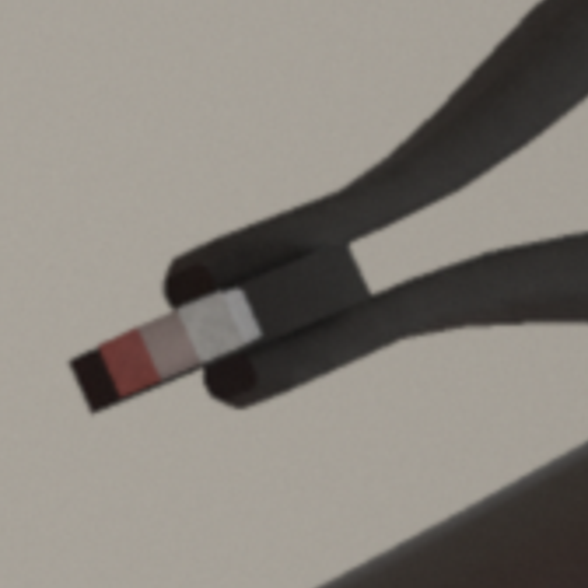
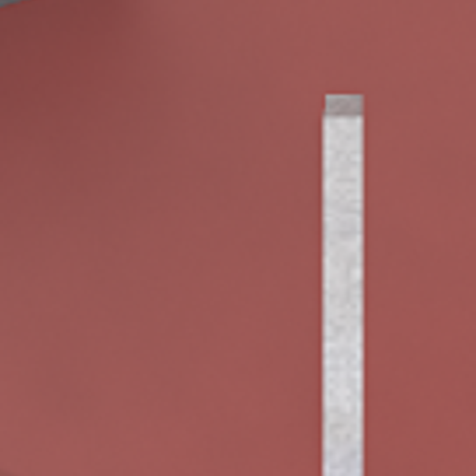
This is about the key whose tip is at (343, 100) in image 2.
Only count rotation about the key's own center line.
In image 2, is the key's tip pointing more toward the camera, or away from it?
away

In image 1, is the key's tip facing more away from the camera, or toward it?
toward
